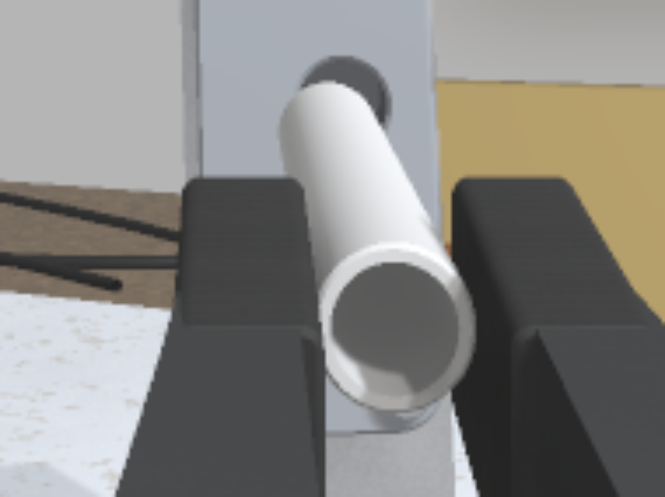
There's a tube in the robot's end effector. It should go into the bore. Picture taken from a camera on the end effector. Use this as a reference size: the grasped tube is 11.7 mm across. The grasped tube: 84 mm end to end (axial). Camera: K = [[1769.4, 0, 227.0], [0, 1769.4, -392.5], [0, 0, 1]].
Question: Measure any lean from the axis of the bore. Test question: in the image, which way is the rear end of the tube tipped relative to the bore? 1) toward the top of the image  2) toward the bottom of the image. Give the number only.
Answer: 2

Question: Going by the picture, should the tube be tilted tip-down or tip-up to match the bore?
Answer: tip-down

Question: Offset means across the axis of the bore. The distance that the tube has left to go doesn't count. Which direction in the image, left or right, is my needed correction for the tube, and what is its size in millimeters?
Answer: Right, 3.2 mm

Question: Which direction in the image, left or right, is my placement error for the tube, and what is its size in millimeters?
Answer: Left, 3.2 mm
